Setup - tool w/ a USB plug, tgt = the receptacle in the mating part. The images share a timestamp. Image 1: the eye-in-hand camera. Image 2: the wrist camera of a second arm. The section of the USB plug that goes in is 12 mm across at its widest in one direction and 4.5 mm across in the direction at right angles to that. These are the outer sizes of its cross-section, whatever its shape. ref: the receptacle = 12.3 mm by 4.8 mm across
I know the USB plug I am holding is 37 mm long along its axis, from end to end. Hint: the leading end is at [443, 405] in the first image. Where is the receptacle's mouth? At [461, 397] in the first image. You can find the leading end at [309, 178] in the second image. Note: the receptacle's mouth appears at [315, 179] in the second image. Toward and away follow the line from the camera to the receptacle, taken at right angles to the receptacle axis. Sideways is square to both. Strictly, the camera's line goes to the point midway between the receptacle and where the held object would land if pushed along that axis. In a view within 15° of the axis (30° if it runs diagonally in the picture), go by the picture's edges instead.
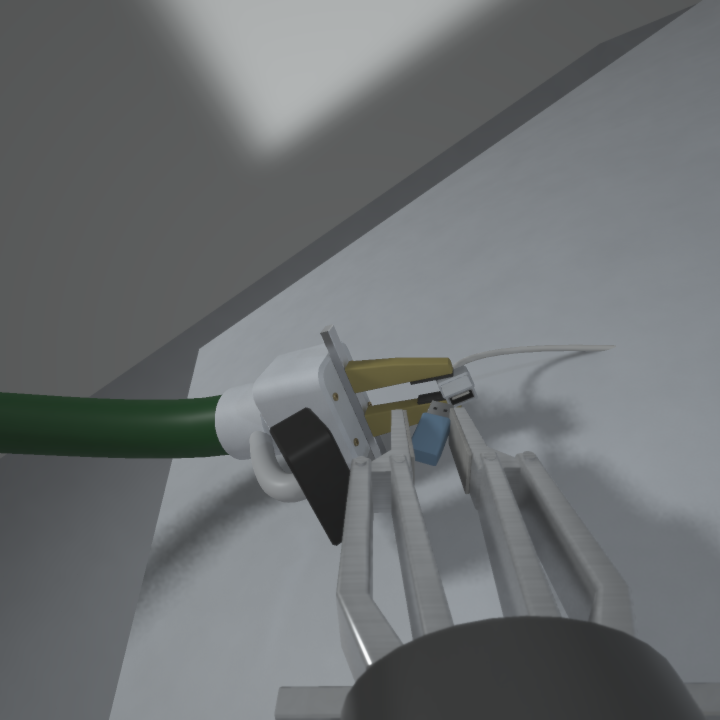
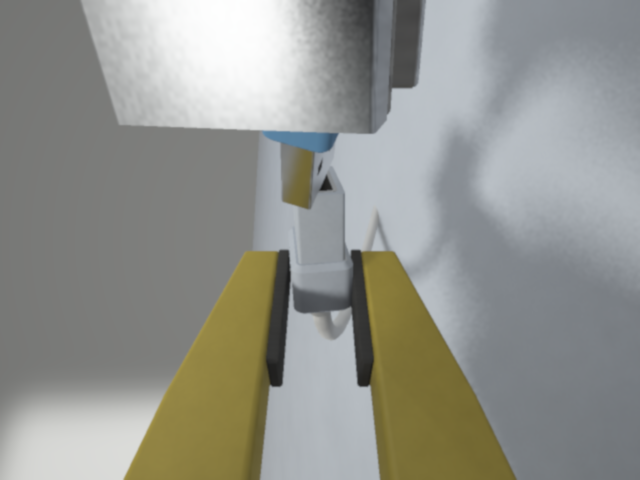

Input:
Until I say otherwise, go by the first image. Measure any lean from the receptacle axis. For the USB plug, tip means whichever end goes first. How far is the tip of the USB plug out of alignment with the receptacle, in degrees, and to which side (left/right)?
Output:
27 degrees, right

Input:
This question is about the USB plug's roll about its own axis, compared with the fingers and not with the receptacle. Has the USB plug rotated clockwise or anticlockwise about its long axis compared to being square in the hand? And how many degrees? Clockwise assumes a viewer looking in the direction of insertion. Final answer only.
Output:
3° anticlockwise

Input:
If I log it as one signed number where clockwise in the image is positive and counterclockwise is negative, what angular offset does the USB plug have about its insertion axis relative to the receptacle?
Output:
24°

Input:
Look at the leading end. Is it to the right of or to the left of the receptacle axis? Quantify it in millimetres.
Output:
11 mm left

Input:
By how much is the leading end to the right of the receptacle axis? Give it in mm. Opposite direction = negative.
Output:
-11

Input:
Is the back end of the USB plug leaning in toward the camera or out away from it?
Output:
away
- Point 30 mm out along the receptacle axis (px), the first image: [475, 428]
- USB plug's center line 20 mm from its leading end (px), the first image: [432, 431]
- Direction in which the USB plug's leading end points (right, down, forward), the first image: [0.42, -0.56, 0.71]
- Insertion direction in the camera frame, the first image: [0.03, -0.39, 0.92]
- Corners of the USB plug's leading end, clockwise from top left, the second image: [307, 150], [334, 157], [310, 211], [281, 202]
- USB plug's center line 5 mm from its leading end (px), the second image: [310, 154]
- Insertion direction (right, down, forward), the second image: [0.03, 0.88, 0.47]
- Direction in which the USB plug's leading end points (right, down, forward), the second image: [-0.07, 0.57, 0.82]
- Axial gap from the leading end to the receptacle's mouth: 4 mm
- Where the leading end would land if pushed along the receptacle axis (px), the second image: [309, 201]
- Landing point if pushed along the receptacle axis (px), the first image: [441, 402]
